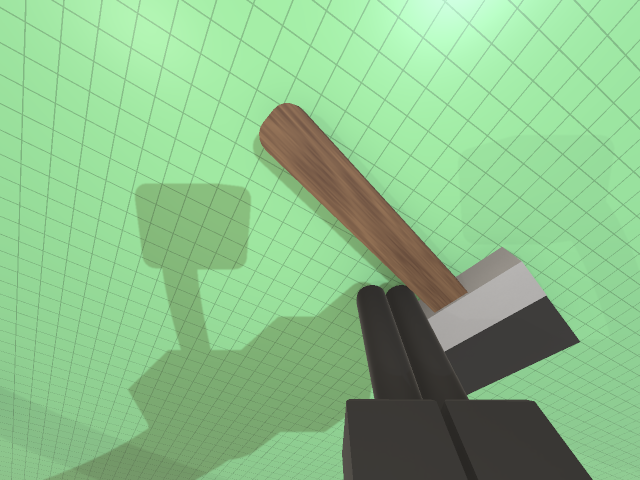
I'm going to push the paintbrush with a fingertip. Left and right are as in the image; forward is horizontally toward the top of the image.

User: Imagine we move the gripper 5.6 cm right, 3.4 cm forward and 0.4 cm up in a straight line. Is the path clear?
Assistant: No
